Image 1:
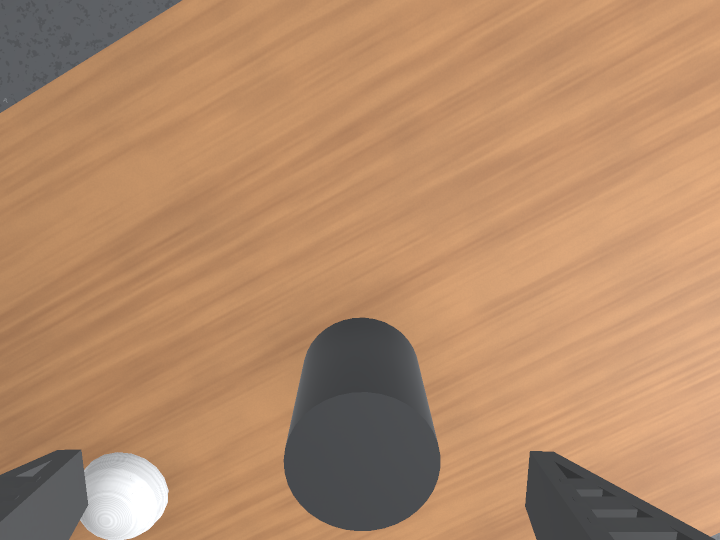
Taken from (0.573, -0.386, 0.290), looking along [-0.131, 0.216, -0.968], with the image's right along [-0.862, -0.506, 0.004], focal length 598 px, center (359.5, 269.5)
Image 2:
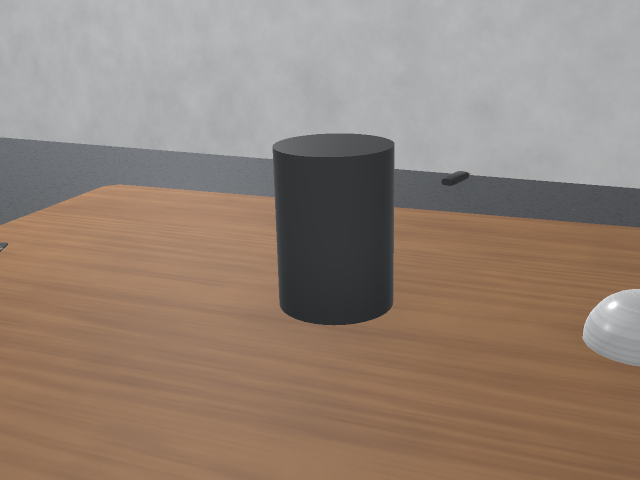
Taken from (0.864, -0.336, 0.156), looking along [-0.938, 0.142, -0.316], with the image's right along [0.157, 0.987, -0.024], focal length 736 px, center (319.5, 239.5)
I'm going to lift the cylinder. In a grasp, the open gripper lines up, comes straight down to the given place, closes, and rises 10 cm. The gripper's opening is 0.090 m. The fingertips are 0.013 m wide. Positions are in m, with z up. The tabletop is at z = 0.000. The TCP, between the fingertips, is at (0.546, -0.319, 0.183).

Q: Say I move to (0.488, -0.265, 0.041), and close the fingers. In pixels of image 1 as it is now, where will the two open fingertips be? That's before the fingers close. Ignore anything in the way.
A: (287, 441) and (480, 442)

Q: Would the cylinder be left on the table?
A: No.

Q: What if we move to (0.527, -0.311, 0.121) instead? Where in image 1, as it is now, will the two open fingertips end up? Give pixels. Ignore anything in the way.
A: (217, 407) and (507, 409)

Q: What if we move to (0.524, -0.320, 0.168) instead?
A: (200, 476) and (588, 477)
